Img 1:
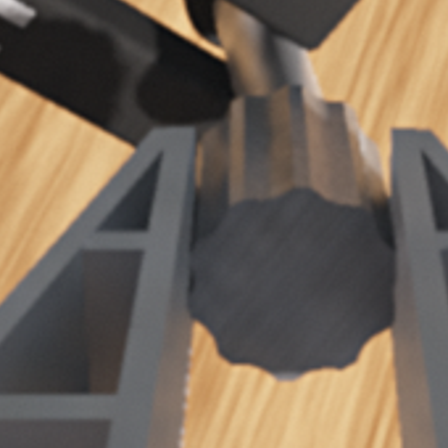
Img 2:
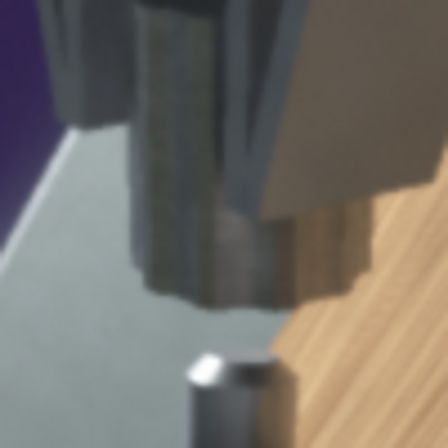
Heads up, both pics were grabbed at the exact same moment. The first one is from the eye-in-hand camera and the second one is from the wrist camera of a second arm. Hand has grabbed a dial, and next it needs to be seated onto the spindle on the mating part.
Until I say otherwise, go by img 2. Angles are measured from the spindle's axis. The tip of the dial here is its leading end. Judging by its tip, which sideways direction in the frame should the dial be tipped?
Left

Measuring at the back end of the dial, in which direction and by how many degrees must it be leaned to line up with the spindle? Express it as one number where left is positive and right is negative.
-3°

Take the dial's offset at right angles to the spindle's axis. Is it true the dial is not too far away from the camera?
Yes

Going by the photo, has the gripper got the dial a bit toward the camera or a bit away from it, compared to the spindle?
A bit toward the camera, 1.8 mm.

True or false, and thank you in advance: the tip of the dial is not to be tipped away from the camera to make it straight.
True

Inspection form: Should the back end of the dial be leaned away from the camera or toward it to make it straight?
The back end should be leaned 13° away from the camera.

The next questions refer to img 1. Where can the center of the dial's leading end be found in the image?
(287, 172)

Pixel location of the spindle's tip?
(290, 134)

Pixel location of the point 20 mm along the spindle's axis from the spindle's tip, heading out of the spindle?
(333, 270)

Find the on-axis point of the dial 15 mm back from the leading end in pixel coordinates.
(292, 253)

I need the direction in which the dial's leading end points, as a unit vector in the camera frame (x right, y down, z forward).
[-0.05, -0.31, 0.95]

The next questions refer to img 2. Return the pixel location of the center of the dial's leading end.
(251, 263)

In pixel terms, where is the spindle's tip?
(243, 354)

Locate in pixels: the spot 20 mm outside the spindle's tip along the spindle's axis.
(255, 76)

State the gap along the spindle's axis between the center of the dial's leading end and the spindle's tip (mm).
7.0

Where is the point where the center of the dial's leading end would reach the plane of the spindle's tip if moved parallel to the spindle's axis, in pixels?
(247, 360)

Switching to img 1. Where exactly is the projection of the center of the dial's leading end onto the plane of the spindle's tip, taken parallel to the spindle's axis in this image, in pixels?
(274, 128)
